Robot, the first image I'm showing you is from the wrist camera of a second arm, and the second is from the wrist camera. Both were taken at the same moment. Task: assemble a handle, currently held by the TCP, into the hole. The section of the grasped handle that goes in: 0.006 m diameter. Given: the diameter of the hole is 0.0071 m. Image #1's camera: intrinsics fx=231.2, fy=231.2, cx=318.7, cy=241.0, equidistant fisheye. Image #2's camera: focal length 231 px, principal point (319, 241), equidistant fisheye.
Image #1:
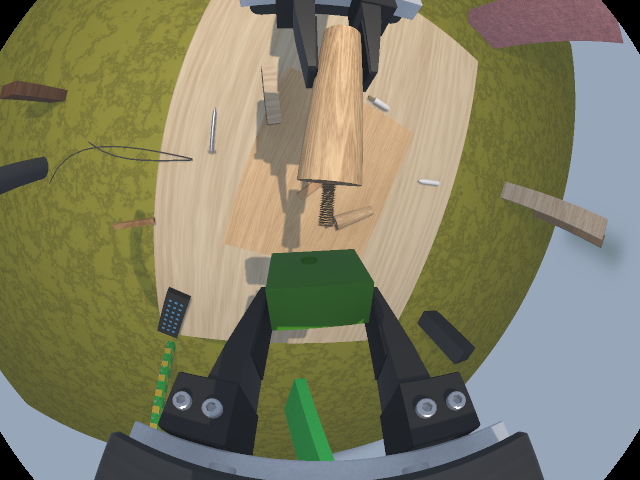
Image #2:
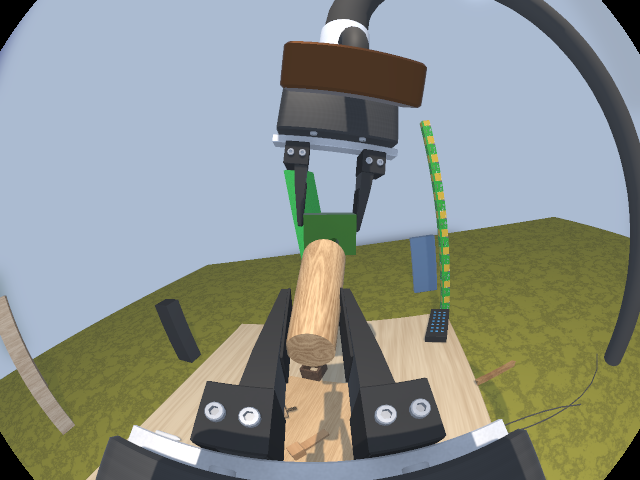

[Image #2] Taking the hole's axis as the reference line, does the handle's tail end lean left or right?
left

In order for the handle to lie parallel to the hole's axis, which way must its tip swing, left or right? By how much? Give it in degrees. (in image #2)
left, 7°
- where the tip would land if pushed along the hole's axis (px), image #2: (324, 243)

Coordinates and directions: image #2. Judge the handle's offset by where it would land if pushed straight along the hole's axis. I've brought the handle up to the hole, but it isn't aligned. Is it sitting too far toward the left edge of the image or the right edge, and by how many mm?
The left edge, 6.4 mm

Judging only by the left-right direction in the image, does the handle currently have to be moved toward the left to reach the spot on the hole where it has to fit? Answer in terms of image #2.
No
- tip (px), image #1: (325, 225)
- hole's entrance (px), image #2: (333, 243)

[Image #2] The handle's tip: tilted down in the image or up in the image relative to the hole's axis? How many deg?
up, 10°
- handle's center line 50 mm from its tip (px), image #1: (337, 97)
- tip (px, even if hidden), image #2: (325, 248)
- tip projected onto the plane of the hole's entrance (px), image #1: (325, 259)
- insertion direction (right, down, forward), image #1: [0.01, 0.93, 0.37]
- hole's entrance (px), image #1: (309, 260)
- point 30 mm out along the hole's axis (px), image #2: (339, 254)
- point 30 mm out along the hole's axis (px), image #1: (307, 182)

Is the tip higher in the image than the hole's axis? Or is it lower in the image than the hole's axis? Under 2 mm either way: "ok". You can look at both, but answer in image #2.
ok
